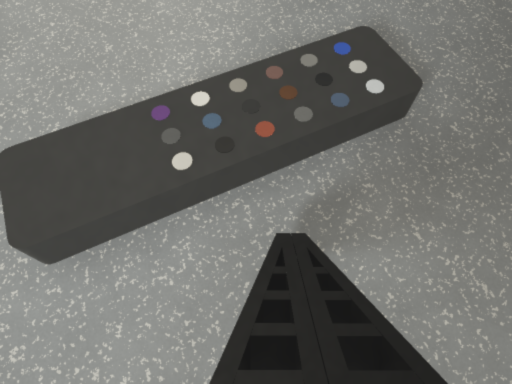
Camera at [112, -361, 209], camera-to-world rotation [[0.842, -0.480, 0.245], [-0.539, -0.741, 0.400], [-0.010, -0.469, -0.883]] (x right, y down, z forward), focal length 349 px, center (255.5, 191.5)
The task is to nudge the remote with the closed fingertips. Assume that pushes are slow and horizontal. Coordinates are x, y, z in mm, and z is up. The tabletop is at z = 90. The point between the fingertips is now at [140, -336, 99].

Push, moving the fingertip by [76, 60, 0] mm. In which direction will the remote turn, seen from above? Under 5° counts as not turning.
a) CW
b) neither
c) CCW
c

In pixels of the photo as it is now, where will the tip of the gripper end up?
[351, 53]

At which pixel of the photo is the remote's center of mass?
[224, 131]
